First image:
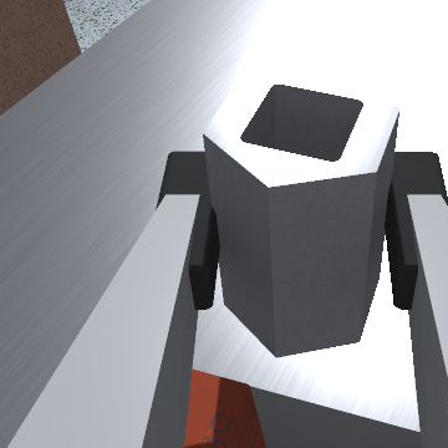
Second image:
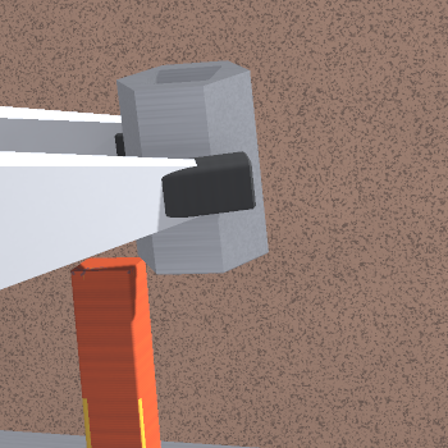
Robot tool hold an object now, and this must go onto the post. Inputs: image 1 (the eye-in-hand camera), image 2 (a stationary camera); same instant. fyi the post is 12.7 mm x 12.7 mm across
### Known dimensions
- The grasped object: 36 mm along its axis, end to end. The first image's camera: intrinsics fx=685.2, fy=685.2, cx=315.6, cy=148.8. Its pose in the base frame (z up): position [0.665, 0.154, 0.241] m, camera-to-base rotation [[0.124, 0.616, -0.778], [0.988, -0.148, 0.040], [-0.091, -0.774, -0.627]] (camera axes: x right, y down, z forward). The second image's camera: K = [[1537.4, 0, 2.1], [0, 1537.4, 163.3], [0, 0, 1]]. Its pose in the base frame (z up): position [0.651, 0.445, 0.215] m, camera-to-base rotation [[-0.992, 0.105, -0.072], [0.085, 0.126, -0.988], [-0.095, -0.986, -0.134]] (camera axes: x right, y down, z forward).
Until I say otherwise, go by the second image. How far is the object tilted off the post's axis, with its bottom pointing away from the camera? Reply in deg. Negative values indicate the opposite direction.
6
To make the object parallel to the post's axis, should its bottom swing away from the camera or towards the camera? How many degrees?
6 degrees towards
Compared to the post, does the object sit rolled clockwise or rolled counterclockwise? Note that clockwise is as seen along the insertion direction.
Counterclockwise
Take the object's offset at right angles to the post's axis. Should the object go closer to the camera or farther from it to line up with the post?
Farther
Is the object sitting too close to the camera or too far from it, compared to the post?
Too close
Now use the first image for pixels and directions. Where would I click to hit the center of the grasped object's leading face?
(303,291)
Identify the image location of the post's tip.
(196,411)
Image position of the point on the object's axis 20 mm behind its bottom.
(303,207)
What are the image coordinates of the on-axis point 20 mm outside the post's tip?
(165,329)
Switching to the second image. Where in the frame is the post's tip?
(108,264)
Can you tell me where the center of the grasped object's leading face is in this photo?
(202,255)
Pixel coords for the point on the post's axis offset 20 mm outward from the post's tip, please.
(99,169)
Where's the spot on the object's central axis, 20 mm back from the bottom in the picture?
(191,157)
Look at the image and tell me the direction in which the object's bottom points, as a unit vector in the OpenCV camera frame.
[0.14, 0.96, 0.23]
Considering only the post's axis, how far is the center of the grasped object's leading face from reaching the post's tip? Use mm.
3.5 mm
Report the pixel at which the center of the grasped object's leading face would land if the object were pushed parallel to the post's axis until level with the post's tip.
(203,272)
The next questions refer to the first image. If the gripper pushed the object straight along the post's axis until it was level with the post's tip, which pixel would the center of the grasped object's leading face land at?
(305,305)
